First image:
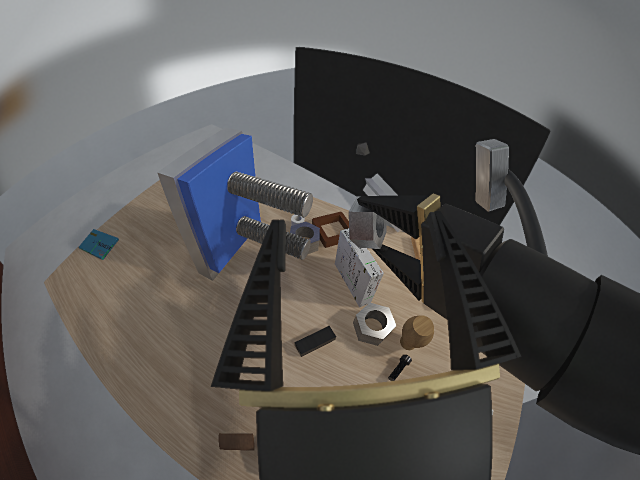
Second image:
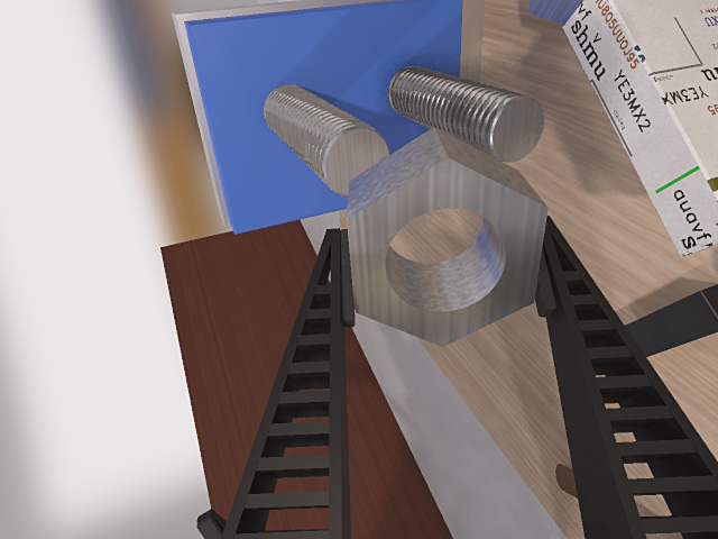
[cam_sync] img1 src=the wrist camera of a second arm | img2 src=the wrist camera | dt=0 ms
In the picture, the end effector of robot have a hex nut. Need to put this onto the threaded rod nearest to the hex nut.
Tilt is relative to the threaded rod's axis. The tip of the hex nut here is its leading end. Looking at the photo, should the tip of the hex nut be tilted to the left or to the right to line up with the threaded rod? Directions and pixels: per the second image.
To the left.

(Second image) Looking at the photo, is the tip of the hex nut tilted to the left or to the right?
To the right.

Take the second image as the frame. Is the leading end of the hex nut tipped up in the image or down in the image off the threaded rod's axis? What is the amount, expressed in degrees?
2° up

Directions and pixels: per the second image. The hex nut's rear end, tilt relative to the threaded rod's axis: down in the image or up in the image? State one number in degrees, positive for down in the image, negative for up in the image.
+2
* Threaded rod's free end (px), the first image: [308, 205]
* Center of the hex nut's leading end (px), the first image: [357, 222]
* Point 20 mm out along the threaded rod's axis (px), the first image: [328, 212]
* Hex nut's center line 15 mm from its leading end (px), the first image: [374, 222]
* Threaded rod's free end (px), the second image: [358, 163]
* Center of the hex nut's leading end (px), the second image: [432, 219]
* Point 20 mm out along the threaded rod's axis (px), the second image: [384, 183]
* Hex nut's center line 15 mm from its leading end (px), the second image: [441, 250]
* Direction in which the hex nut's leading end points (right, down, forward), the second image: [0.00, -0.53, 0.85]
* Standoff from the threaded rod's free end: 47.0 mm
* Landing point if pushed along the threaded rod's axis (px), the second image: [358, 163]
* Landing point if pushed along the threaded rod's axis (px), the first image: [308, 205]

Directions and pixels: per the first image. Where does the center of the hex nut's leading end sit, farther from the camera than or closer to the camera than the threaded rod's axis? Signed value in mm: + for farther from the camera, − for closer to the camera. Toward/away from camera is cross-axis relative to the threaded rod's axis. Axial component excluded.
+0.1
